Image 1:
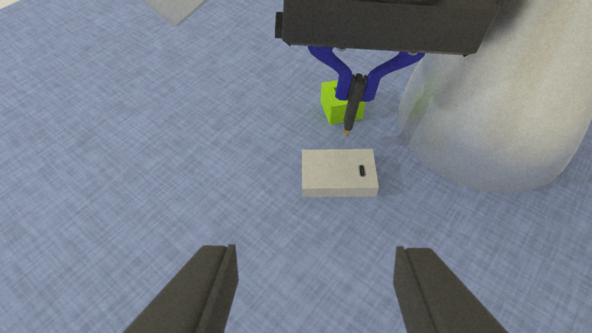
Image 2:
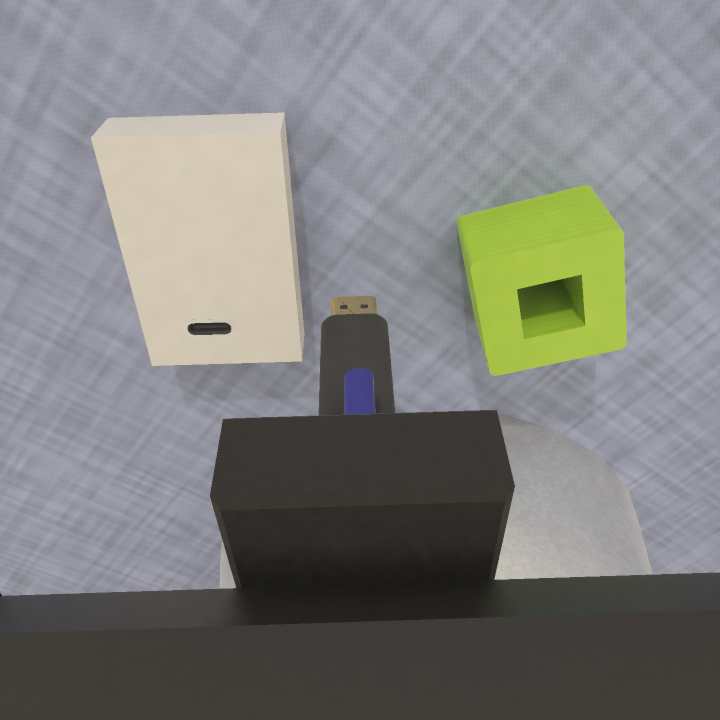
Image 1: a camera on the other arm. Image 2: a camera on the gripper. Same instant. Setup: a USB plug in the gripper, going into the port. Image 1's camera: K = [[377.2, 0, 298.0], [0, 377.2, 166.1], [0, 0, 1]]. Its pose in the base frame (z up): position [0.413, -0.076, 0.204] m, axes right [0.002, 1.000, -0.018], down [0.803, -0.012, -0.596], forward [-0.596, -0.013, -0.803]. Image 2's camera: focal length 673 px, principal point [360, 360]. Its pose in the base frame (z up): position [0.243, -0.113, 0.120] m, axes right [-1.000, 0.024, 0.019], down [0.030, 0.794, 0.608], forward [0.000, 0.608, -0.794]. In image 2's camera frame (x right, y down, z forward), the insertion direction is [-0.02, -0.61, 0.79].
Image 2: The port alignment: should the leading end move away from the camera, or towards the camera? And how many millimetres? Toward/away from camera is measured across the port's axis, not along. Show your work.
Image 2: leading end at [353, 300], port at [209, 328]
Image 1: leading end at [345, 131], port at [362, 170]
Let g be the gap along the axis, d the offset away from image 2's camera, and s the offset to the right in image 2
s ≈ 26.2 mm
In image 2 it looks -11.9 mm out along the axis: 0.59 g + 0.79 d - 0.13 s = -11.9
In image 1 it looks -15.6 mm across the axis (right is positive): 1.0 d - 0.05 s = -15.6
Solving: g = 4.7 mm, d = -14.3 mm
So: away, 14.3 mm
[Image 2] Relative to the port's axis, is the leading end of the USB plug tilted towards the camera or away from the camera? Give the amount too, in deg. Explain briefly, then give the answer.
Leading end at [353, 300]
10 mm back along its center line: [354, 336]
If it were straight, that would be at [354, 332]
The difference has a component of 4.2 px away from the camera
At about 4.8 px/mm, that's 4.2 / 4.8 = 0.9 mm
Its tail end leans asin(0.9 / 10) = 5° that way, so its leading end points towards the camera
So: towards, 5 degrees
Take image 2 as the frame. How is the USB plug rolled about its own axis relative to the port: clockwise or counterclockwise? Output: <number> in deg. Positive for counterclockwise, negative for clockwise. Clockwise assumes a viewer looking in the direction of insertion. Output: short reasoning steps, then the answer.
Across its leading end, its midline runs from [331, 301] to [376, 300]
Matched to the port, that would run from [331, 301] to [376, 300]
So it's rolled about 0°
So: 0
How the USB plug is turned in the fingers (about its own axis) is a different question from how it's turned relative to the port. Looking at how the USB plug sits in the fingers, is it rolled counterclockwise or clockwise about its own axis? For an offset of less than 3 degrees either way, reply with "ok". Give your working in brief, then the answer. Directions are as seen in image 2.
Across its leading end, its midline runs from [331, 301] to [376, 300]
Square in the fingers, that would run from [331, 301] to [376, 300]
So it's rolled about 0°
So: ok
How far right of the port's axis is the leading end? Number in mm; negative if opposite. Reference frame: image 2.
26.2
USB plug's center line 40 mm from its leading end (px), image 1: [357, 86]
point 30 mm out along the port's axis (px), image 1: [368, 139]
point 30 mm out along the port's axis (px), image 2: [180, 434]
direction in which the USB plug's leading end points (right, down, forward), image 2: [-0.02, -0.68, 0.74]
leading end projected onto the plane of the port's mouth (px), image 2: [353, 287]
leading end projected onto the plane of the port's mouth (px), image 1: [345, 136]
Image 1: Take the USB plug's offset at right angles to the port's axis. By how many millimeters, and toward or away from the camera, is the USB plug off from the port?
26.2 mm away from the camera.
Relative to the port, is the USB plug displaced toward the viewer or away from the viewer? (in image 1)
Away from the viewer
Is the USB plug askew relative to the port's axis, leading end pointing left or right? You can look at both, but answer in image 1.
left
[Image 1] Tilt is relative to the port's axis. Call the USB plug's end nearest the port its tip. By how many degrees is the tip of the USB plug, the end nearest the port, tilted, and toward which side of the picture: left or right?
5° to the left
